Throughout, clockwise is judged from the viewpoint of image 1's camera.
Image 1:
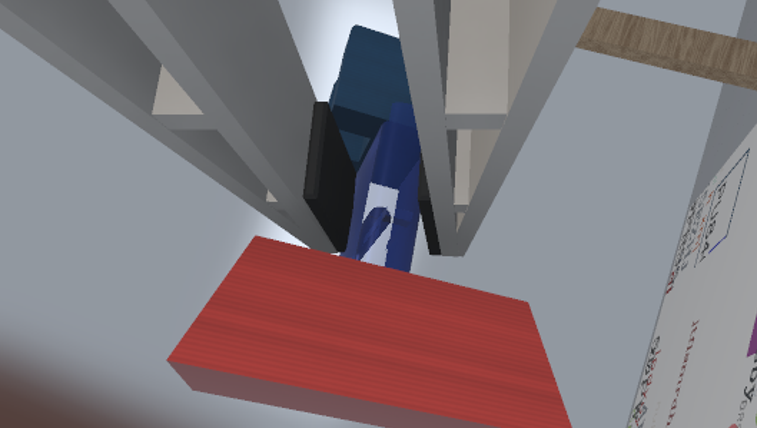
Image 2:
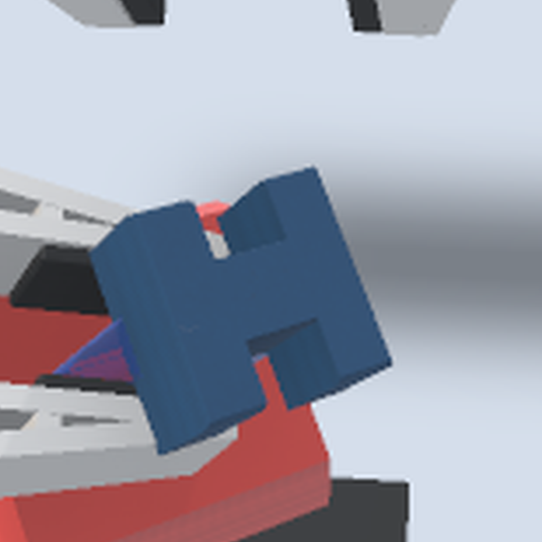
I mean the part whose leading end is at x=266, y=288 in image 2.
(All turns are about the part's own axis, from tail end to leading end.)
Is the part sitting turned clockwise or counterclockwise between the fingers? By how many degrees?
22° clockwise
